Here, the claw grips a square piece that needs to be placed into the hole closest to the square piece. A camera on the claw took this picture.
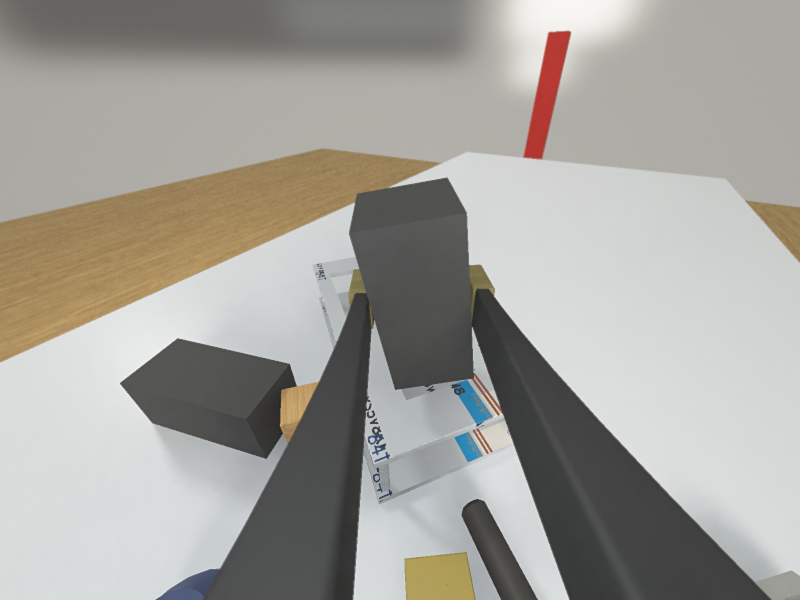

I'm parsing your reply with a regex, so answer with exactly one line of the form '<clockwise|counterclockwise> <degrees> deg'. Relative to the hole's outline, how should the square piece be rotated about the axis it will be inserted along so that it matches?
counterclockwise 19 deg
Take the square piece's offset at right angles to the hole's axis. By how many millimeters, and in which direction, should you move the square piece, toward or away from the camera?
9.0 mm away from the camera
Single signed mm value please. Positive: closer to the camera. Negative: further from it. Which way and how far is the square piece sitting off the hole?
9.0
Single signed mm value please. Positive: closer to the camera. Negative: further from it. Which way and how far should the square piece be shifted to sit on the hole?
-9.0
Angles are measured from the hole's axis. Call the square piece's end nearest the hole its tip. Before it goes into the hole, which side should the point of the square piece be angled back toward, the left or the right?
It should be angled back toward the left.
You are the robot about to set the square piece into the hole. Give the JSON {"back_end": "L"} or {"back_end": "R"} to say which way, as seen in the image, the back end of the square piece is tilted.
{"back_end": "L"}
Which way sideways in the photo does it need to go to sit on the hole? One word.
left
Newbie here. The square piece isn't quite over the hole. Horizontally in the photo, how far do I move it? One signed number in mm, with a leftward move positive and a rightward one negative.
+2.3 mm
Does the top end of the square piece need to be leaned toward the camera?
No
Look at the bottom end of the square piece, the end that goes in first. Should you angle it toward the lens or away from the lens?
toward
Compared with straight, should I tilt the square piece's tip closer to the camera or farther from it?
Closer to the camera.
